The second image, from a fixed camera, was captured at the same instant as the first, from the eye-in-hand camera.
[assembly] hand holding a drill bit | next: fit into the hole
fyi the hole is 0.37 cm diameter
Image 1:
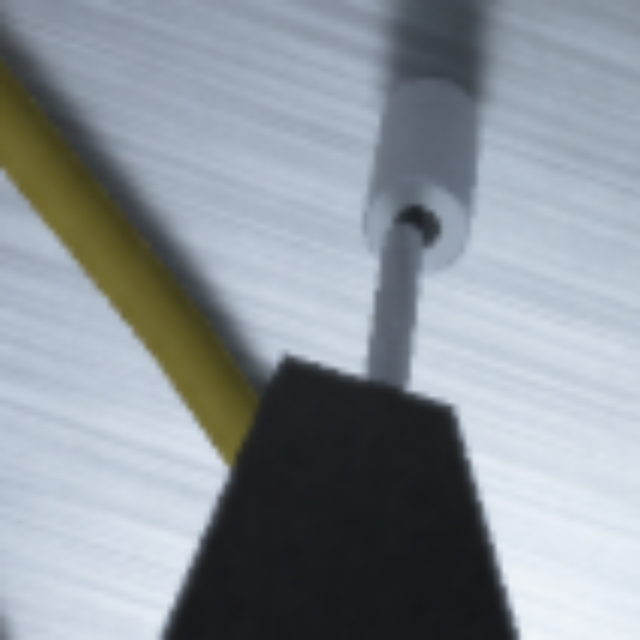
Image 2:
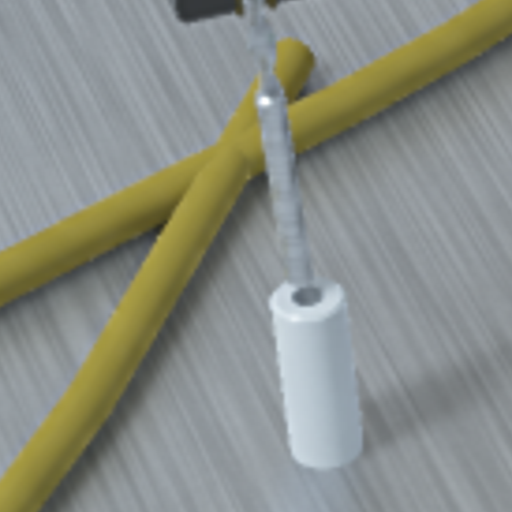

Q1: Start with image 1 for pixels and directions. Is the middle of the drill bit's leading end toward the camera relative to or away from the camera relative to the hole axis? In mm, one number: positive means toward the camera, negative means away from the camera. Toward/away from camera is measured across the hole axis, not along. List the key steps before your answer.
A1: Image 1: leading end at (403, 240), hole at (416, 228)
Image 2: leading end at (300, 279), hole at (308, 296)
Let g be the gap along the axis, d the offset away from image 1's camera, and s the offset to the right in image 1
s ≈ -0.8 mm
In image 1 it looks 1.0 mm out along the axis: 0.4 g + 0.92 d = 1.0
In image 2 it looks 1.9 mm out along the axis: 0.81 g - 0.24 d - 0.54 s = 1.9
Solving: g = 1.9 mm, d = 0.3 mm
=> -0.3

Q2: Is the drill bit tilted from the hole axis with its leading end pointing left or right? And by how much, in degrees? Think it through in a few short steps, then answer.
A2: Leading end at (403, 240)
20 mm back along its center line: (388, 367)
If it were straight, that would be at (385, 357)
The difference has a component of 4.0 px right
At about 14.59 px/mm, that's 4.0 / 14.59 = 0.3 mm
Its tail end leans asin(0.3 / 20) = 1° that way, so its leading end points left
=> 1 degree left
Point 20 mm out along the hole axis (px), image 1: (399, 343)
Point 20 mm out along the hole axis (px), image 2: (288, 143)
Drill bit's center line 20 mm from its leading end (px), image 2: (275, 129)
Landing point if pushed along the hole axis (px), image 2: (302, 293)
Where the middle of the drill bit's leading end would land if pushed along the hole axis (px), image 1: (405, 230)

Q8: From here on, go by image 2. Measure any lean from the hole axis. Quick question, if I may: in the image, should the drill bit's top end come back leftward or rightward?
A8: It should come back 2° rightward.

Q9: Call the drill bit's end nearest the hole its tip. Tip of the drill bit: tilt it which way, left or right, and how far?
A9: 2° to the left
